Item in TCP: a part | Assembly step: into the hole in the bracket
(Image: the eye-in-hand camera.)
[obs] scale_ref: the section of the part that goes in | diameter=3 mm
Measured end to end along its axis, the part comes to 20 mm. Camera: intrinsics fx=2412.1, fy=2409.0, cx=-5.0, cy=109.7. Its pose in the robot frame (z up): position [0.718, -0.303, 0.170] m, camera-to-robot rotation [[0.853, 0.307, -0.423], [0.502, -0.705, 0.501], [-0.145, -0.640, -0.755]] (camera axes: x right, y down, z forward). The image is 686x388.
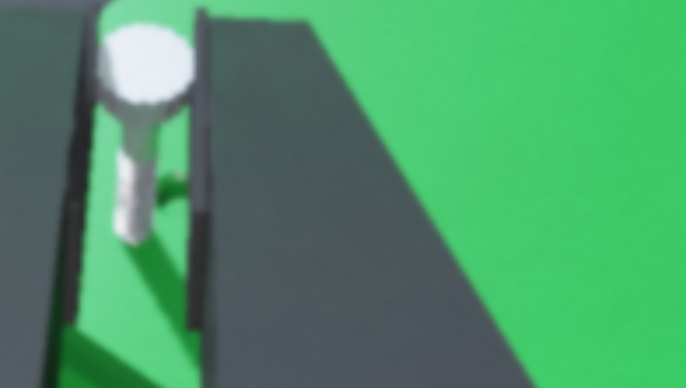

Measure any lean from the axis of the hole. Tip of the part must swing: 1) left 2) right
2

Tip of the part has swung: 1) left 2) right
1

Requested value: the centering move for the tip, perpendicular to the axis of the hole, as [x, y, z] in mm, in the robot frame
[1.5, 4.7, 0.0]

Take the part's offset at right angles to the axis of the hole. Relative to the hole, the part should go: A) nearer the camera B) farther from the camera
B

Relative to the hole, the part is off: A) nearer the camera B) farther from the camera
A

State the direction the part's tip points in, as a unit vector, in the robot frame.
[-0.14, -0.04, -0.99]

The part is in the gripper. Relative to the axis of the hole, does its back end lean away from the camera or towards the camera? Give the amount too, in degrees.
3 degrees towards

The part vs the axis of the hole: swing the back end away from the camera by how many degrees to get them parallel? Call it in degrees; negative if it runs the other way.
3

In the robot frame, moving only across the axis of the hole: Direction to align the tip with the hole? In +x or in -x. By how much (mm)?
1 mm +x
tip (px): (134, 228)
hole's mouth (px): (179, 193)
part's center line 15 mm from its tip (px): (141, 109)
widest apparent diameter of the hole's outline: 46 px
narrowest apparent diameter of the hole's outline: 36 px
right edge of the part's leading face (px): (153, 226)
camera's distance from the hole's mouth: 19.1 cm
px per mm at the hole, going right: 12.7
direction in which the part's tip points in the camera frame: [0.01, 0.62, 0.79]

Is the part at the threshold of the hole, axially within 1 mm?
yes
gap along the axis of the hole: 0 mm
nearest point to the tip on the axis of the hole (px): (178, 191)
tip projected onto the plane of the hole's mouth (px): (134, 230)
